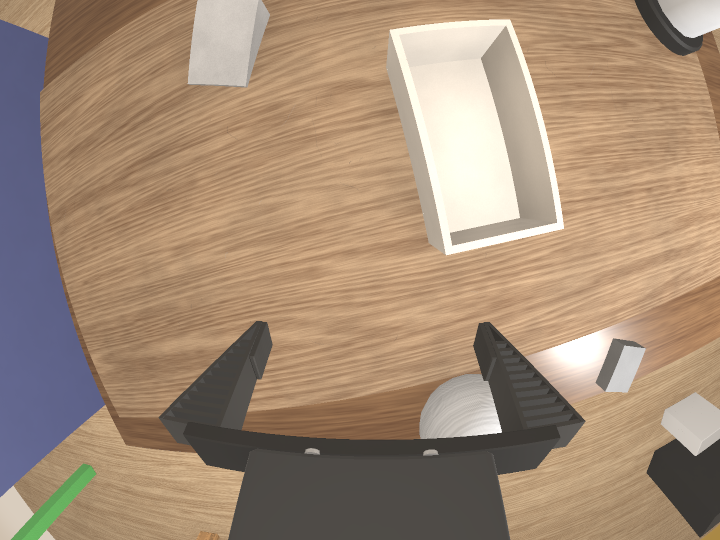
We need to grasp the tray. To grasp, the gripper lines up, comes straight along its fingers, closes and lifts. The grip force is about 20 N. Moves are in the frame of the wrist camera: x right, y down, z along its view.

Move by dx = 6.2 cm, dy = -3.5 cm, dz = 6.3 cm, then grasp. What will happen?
The fingers miss it, and close on air.

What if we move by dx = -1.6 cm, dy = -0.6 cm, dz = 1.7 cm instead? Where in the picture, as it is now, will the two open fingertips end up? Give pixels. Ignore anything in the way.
[248, 313] and [433, 316]

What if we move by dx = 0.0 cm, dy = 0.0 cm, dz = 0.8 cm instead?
[274, 330] and [470, 331]
